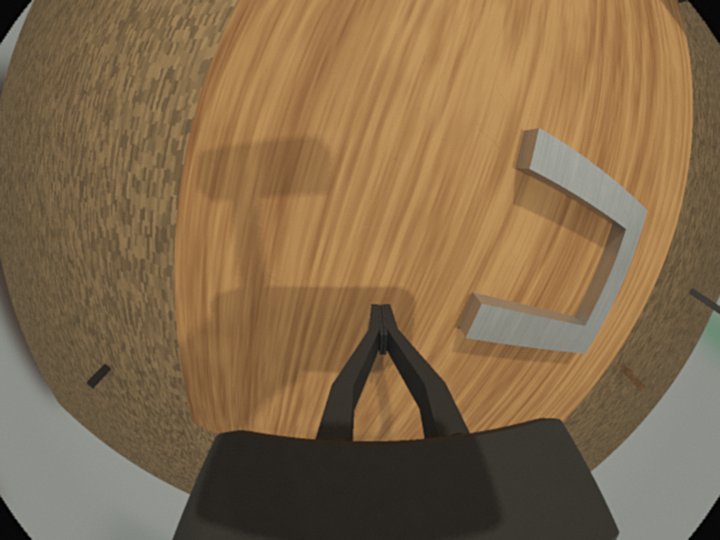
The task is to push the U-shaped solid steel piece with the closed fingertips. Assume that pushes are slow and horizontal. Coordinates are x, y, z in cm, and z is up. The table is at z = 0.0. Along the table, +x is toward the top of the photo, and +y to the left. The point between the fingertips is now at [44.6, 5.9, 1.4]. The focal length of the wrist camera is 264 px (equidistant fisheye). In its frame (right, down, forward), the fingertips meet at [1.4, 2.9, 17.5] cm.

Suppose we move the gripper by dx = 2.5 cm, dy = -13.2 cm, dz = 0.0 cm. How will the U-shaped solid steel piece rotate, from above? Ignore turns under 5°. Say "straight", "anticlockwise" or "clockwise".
straight

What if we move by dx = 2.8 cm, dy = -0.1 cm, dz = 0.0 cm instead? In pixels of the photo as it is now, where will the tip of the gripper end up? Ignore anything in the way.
[383, 274]
